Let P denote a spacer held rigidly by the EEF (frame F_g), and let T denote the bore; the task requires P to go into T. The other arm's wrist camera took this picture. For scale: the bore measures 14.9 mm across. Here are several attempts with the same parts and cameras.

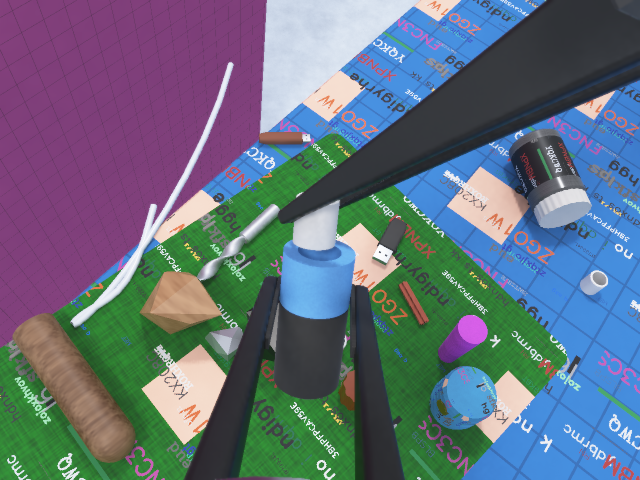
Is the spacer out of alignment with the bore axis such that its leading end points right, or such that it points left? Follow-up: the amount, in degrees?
Right, 0.4°

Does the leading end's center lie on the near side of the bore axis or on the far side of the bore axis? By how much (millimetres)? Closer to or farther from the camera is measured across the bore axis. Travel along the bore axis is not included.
Far side, 0.8 mm
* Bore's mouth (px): [319, 251]

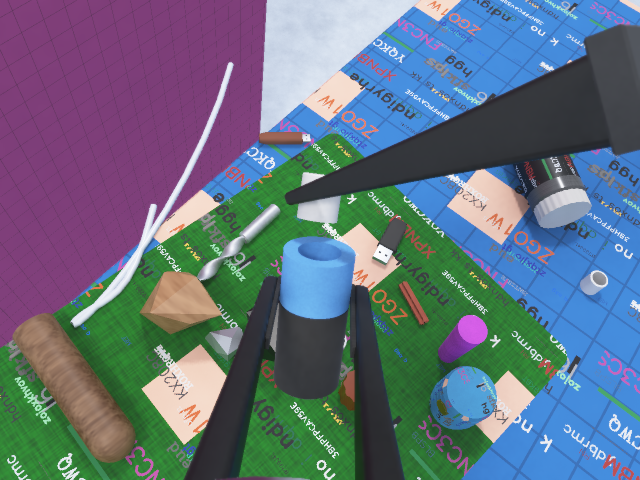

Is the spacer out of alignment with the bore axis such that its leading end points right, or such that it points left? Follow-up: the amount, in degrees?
Left, 2.1°

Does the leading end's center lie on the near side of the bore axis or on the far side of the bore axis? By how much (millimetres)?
Far side, 13.0 mm
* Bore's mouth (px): [319, 251]

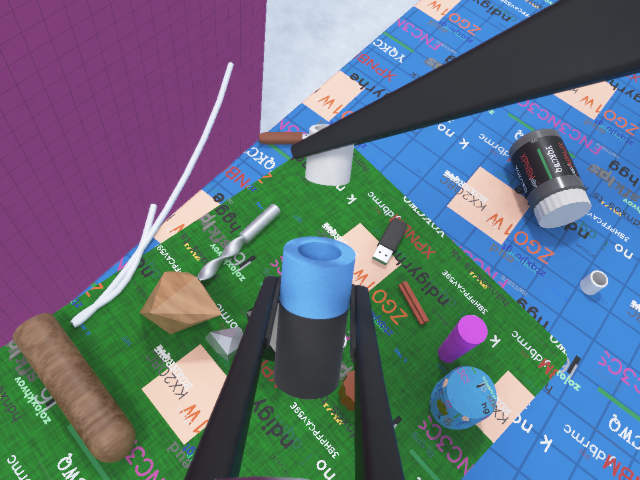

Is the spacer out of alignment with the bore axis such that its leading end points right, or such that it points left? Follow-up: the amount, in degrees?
0.0°

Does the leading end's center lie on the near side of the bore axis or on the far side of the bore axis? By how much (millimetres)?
0.0 mm
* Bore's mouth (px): [319, 251]

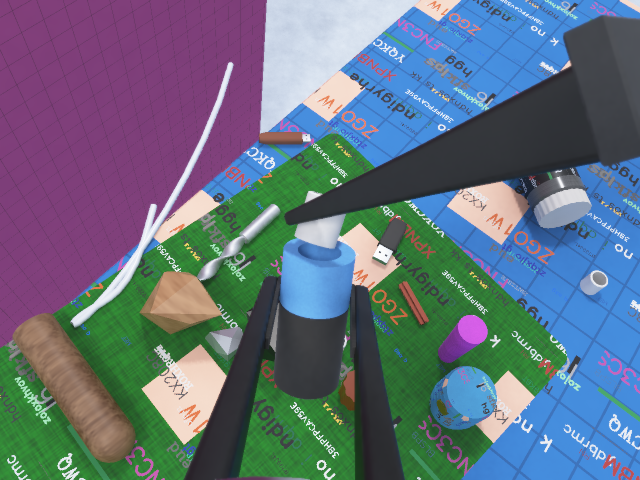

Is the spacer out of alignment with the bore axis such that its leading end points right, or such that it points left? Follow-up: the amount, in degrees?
Left, 11.6°

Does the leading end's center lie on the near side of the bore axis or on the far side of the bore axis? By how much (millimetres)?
Far side, 1.6 mm
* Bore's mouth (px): [319, 251]

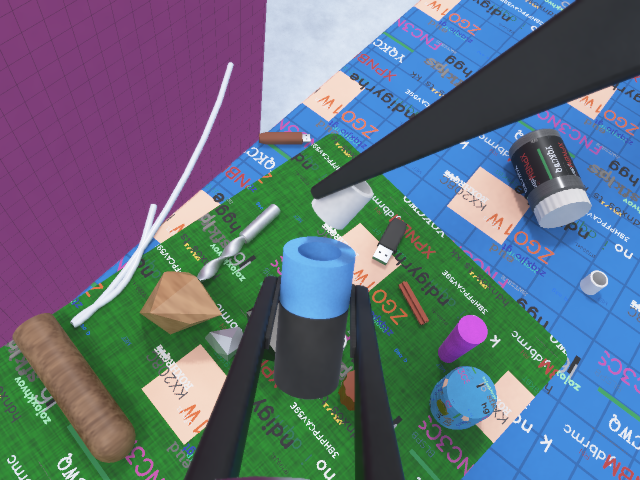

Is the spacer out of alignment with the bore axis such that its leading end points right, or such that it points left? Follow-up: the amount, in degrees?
Left, 32.9°

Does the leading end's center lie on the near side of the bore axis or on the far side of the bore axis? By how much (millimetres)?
Far side, 9.1 mm
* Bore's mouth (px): [319, 251]
